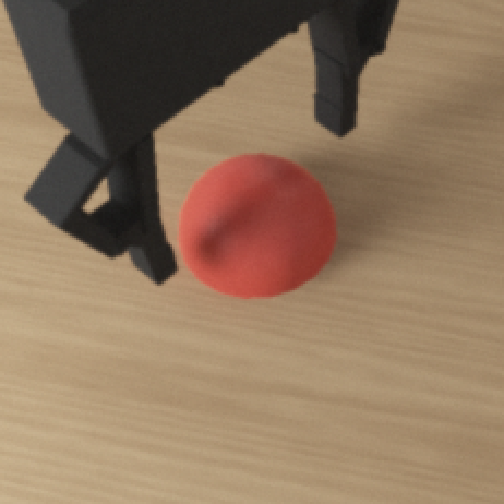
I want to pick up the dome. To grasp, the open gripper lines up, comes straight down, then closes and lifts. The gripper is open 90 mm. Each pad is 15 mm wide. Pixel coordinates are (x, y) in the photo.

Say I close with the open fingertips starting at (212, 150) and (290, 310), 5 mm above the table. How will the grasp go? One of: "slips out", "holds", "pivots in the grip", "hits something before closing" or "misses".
holds
